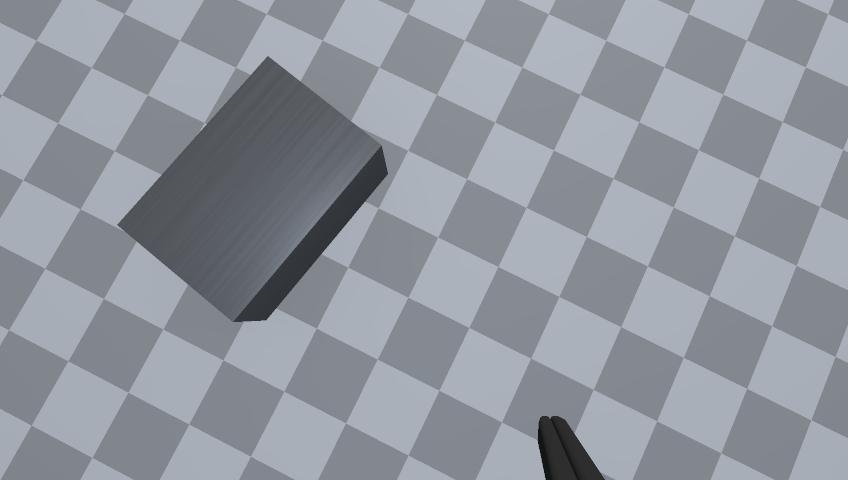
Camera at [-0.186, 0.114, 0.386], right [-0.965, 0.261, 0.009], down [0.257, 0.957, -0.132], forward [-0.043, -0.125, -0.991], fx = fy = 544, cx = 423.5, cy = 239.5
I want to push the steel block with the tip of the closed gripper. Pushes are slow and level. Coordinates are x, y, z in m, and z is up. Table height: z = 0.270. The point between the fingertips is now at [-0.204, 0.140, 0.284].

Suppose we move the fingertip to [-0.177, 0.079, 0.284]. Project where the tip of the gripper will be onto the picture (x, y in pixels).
[324, 150]

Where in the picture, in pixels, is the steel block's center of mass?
[266, 196]

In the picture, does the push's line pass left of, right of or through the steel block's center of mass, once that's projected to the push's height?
Right of it

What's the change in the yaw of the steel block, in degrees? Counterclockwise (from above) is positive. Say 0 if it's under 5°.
25

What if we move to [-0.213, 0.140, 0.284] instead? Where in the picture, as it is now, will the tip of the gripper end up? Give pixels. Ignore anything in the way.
[595, 413]
